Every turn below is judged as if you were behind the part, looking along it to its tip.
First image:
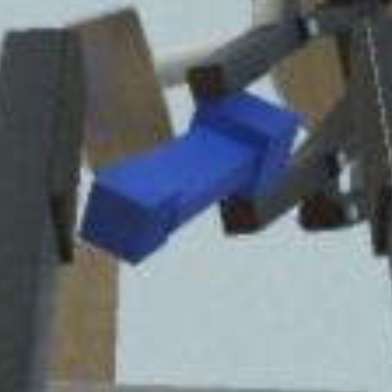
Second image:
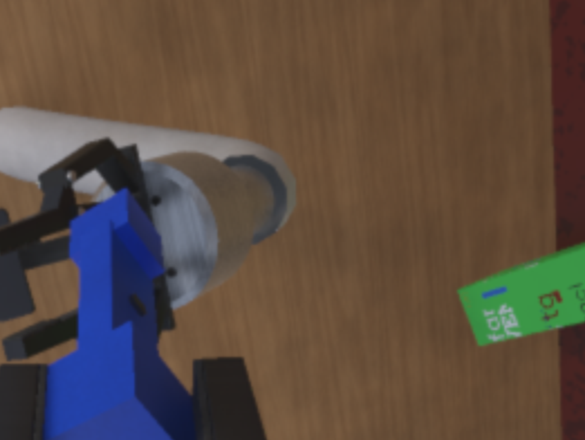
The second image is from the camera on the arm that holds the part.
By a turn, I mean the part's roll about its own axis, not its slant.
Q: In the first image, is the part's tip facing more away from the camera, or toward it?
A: Toward
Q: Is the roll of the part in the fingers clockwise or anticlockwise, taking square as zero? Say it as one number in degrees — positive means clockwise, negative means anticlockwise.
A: -31.8
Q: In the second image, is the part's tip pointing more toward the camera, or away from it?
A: Away
